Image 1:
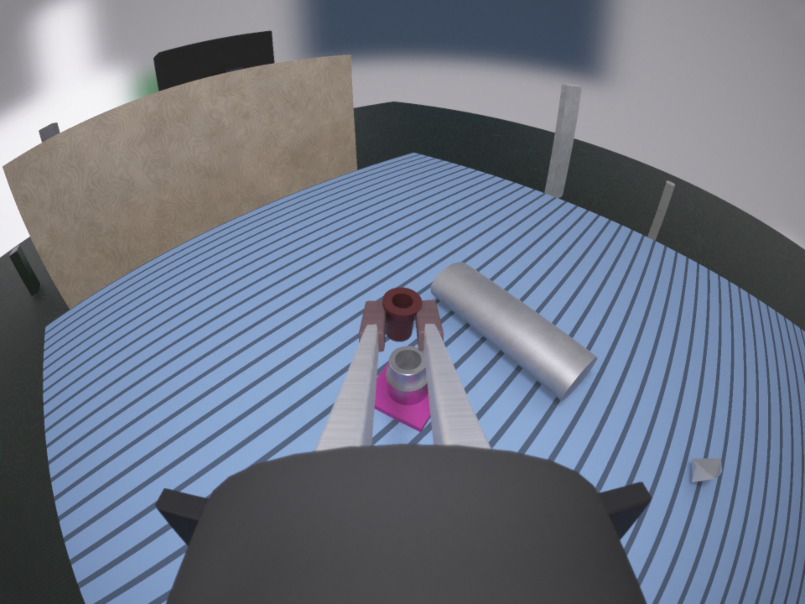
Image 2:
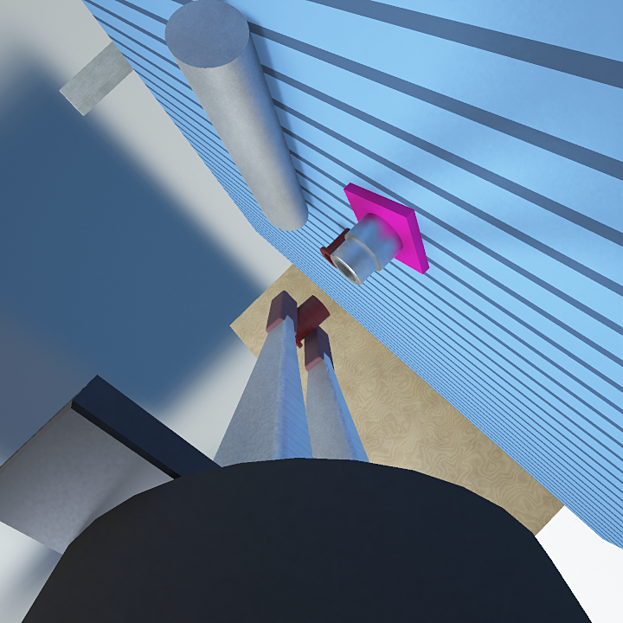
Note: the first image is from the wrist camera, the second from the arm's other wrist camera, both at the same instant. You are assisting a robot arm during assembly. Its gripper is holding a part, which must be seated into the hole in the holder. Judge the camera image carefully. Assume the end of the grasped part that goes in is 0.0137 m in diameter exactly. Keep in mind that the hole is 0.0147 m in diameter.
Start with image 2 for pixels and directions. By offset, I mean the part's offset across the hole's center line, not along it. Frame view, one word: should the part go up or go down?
up
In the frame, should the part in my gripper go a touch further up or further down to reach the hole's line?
up
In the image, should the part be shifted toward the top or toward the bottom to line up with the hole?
Toward the top
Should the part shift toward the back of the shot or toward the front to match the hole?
Toward the front
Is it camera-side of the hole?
No.
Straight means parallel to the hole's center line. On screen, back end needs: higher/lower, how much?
Lower, 4°
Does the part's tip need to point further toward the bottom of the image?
No
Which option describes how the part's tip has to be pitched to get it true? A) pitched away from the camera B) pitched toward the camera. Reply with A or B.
B
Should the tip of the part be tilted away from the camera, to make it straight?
No
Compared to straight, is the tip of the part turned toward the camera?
No
